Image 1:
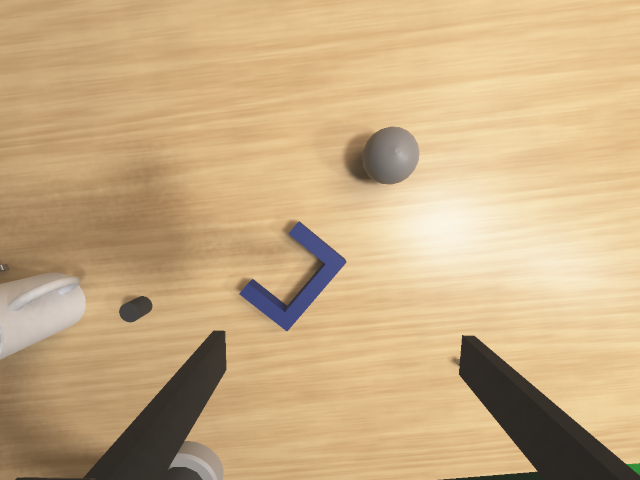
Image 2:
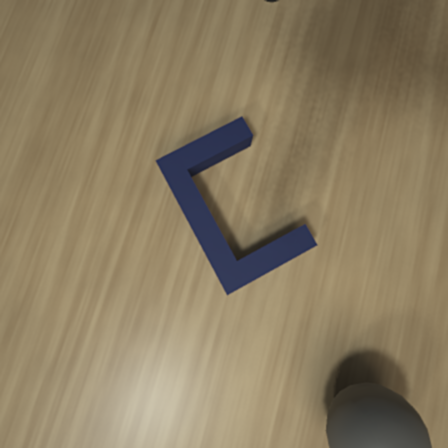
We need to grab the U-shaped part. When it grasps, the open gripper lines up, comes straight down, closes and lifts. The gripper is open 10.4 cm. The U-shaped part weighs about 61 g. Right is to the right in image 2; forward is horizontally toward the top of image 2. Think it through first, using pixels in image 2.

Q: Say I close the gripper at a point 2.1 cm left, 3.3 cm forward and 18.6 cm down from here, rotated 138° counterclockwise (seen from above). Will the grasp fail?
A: Open fingertips: (134, 253) and (266, 191)
Their height above the table: 0.8 cm
Way in: clear.
The fingers overlap it by 1.2 cm from their tips.
Width at the pads: 1.6 cm
Once gripped, the pads press on it head-on.
Weight: about 61 g
Center of mass: (223, 210), 1.7 cm horizontally from the middle of where it's gripped
The pads can hold that.
Answer: No
